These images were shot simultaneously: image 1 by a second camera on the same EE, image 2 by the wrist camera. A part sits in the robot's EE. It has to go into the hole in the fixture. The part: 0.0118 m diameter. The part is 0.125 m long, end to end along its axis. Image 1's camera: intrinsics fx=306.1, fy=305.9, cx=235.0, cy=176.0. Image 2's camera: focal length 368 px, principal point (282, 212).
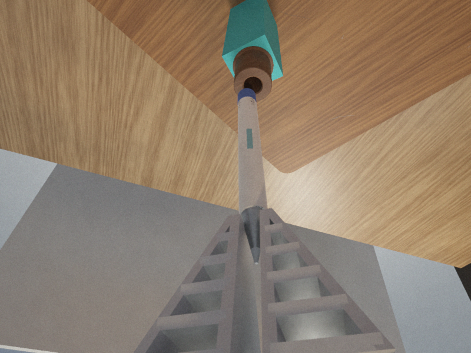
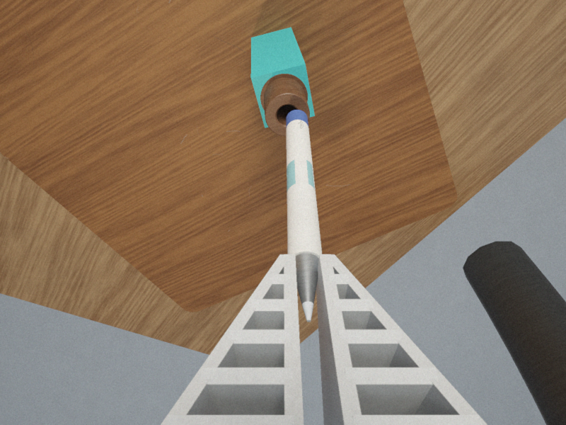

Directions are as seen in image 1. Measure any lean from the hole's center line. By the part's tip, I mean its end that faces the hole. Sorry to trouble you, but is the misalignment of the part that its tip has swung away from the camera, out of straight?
Yes

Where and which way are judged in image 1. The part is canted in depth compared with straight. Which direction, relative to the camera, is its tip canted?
Away from the camera

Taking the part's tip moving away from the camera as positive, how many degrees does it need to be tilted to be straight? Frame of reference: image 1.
-4°

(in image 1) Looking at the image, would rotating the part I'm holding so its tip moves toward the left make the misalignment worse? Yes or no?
Yes

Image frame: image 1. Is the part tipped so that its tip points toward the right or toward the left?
Its tip points toward the left.

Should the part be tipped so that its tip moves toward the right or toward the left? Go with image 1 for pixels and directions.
Its tip should move toward the right.

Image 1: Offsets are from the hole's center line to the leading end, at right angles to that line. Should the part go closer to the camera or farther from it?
Closer

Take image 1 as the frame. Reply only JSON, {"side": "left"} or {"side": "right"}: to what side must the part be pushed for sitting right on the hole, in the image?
{"side": "right"}

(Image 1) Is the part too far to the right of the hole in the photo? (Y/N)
N

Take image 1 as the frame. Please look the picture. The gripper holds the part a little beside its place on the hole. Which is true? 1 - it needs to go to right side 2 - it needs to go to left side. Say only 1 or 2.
1
